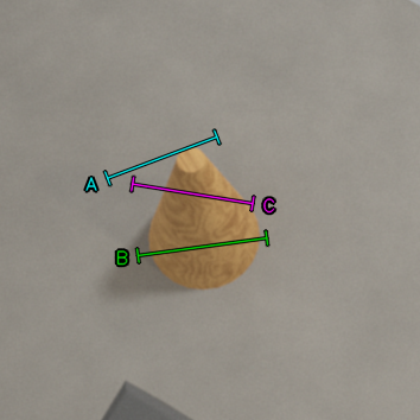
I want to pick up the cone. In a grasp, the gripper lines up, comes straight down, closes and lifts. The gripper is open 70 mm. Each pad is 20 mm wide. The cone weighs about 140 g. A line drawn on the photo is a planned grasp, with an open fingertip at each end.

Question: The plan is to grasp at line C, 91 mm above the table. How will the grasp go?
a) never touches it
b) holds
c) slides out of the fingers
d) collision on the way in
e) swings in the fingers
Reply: b
